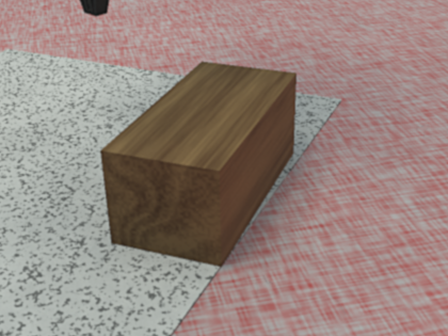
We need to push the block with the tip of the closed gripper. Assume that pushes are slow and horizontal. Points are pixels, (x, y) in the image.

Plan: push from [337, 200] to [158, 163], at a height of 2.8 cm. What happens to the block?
It slides, and turns clockwise by about 40° (seen from above).

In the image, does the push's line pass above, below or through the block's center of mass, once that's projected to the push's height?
Below it

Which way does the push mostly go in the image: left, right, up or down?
left
